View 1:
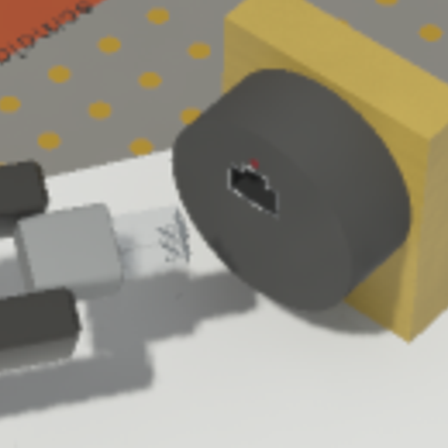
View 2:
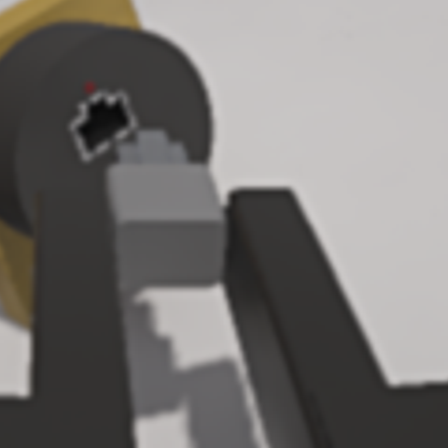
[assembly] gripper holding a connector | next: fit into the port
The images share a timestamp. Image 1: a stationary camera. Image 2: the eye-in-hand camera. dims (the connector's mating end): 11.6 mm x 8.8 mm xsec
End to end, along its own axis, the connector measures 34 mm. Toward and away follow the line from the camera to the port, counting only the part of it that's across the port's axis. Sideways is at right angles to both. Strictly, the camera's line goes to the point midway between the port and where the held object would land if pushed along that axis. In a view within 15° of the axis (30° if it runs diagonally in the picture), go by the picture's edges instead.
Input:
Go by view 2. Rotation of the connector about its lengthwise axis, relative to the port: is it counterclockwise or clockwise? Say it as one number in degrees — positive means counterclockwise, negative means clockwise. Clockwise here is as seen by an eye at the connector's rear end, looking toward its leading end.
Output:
-22

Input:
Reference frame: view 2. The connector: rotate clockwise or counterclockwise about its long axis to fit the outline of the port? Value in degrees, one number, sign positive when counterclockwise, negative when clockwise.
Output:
22

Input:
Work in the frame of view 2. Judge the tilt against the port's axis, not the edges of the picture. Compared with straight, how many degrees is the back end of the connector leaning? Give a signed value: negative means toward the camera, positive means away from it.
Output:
-26°

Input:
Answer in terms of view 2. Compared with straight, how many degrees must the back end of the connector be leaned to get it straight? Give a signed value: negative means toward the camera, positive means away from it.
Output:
+26°

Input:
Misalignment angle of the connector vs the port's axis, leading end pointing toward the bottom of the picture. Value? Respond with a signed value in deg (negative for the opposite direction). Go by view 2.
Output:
-21

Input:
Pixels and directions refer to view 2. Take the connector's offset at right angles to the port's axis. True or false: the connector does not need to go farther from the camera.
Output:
False

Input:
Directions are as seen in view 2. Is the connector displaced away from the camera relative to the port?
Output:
No

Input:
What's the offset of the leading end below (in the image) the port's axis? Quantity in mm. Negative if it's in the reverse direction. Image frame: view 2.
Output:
3.5

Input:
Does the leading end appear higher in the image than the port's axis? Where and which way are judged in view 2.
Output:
no
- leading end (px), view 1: [182, 235]
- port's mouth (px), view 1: [254, 190]
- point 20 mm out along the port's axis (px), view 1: [191, 245]
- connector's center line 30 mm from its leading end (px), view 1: [41, 261]
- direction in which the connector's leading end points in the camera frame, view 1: [0.98, -0.17, 0.10]
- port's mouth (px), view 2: [104, 125]
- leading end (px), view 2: [148, 159]
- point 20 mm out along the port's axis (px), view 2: [168, 144]
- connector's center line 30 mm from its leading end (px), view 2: [167, 243]
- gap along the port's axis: 18.3 mm
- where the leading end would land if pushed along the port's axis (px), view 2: [91, 140]
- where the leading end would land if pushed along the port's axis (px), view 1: [240, 185]

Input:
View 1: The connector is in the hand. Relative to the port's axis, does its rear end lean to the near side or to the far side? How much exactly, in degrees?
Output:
far side, 15 degrees
